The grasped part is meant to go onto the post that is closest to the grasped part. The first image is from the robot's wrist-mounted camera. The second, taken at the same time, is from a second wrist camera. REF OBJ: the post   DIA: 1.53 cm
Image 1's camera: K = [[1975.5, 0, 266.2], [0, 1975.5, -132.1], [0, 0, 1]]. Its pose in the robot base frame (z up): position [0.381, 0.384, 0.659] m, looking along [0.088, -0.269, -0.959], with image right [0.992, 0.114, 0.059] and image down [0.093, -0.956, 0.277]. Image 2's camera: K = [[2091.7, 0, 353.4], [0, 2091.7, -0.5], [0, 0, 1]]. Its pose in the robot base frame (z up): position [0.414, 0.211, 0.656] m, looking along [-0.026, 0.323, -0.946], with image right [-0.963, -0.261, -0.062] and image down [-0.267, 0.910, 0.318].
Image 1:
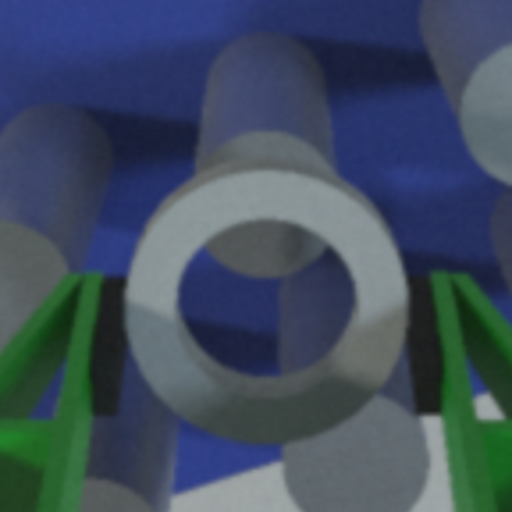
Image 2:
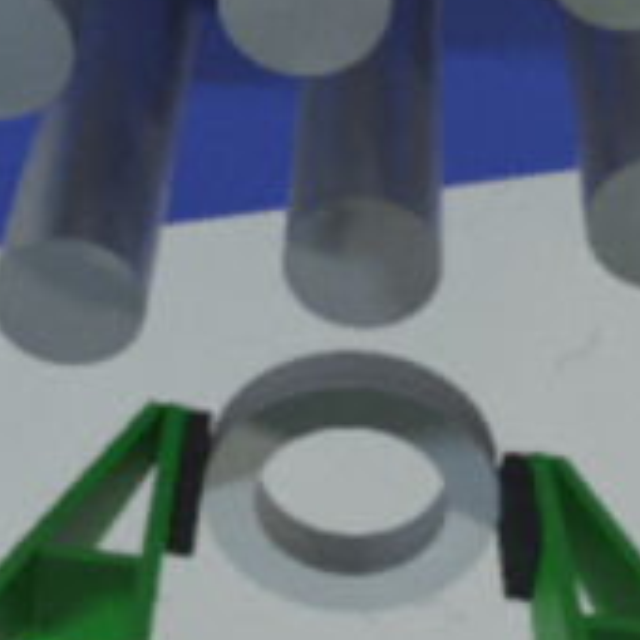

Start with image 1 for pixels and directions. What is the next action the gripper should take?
It's lined up and straight, so slide it straight on.
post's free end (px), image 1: [265, 204]
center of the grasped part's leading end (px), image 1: [266, 290]
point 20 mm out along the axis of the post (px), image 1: [265, 264]
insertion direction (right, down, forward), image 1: [0.00, -0.11, 0.99]
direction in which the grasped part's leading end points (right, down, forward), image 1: [0.00, -0.11, 0.99]
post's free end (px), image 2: [362, 264]
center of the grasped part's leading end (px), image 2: [352, 463]
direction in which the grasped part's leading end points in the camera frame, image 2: [0.03, -0.48, 0.87]
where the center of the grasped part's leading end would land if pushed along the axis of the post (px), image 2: [361, 265]
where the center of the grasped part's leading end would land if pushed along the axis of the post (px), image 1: [266, 203]
